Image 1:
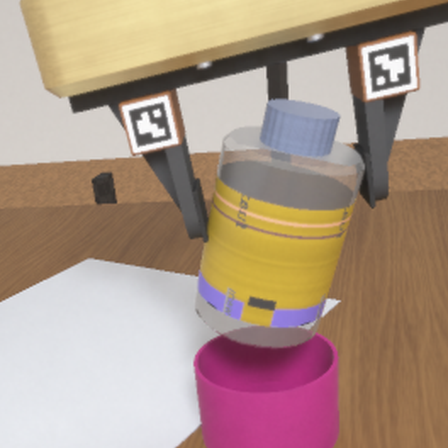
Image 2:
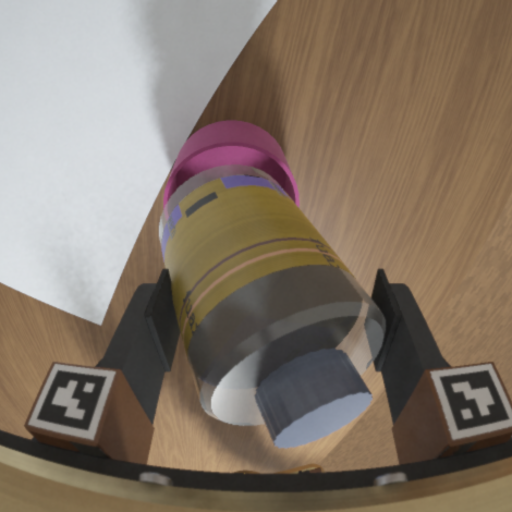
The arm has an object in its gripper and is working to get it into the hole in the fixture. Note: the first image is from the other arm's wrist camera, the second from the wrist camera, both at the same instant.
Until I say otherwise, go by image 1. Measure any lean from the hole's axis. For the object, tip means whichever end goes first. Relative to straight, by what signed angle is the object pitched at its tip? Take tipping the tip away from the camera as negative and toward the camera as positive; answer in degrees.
-4°
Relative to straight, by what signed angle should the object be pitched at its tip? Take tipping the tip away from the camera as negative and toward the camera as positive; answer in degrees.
+4°
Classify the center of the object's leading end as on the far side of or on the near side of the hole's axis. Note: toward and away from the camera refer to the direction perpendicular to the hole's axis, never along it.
far side
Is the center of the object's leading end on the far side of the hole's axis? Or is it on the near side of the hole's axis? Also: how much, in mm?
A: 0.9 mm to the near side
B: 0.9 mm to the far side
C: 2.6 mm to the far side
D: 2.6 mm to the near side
C
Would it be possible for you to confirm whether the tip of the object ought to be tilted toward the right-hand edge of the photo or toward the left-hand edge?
It ought to be tilted toward the right-hand edge.
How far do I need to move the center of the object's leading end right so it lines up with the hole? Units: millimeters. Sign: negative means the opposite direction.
+2.6
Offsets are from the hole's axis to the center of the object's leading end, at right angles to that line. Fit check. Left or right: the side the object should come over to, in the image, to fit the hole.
Right
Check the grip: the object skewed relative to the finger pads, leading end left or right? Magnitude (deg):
left, 22°
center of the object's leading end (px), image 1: (255, 316)
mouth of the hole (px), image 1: (264, 356)
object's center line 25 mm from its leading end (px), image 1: (268, 258)
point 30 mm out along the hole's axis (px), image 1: (259, 287)
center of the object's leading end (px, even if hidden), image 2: (224, 223)
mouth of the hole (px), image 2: (231, 207)
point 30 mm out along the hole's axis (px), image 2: (232, 250)
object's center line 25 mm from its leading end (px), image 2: (245, 266)
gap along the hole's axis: 16.6 mm
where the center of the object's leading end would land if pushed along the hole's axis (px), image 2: (224, 202)
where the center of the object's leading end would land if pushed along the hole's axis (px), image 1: (257, 353)
